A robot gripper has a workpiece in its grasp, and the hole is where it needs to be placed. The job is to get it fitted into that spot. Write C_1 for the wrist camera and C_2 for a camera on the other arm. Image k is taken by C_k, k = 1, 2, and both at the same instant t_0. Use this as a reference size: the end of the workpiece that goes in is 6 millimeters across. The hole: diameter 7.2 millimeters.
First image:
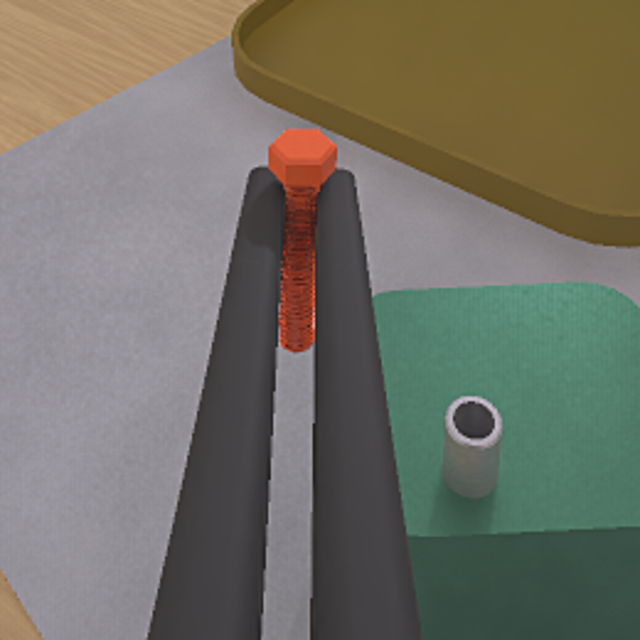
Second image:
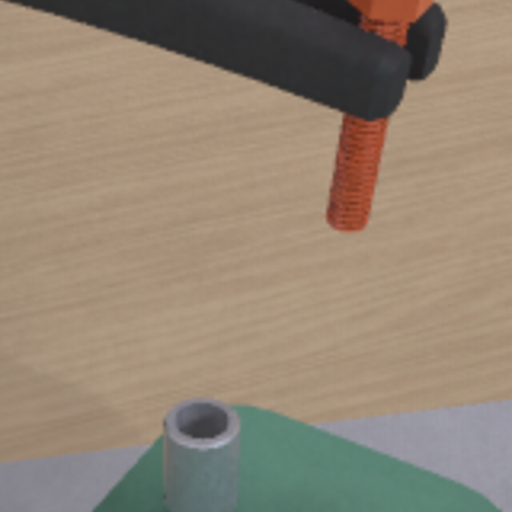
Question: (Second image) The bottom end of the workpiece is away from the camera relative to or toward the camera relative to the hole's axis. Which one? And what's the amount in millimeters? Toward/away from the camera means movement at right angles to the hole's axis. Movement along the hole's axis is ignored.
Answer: Away, 25.0 mm
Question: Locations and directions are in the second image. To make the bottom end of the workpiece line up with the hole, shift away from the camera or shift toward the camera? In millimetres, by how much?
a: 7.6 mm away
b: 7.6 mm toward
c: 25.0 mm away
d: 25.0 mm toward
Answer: d
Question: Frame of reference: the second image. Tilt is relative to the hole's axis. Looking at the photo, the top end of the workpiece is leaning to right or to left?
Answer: right
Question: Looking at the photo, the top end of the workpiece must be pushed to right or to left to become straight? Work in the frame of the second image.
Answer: left
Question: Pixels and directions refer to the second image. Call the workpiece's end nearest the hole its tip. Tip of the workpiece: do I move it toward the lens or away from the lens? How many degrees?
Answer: Toward the lens, 6°
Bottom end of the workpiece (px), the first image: (296, 340)
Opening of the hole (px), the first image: (473, 420)
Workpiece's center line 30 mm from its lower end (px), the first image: (301, 192)
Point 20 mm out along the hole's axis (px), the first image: (479, 340)
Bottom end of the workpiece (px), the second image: (346, 220)
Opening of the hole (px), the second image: (202, 420)
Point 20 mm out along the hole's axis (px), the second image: (203, 297)
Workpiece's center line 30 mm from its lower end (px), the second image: (382, 32)
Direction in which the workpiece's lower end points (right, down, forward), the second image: [-0.06, 0.73, 0.68]
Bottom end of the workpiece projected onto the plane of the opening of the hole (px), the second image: (338, 312)
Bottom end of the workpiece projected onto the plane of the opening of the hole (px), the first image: (299, 402)
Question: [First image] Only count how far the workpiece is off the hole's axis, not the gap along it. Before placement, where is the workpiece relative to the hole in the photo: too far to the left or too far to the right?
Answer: It's too far to the left.
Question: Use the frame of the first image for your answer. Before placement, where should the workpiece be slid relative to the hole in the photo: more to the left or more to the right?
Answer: It should be slid more to the right.
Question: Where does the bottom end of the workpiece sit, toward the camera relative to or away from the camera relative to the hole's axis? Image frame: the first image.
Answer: Away
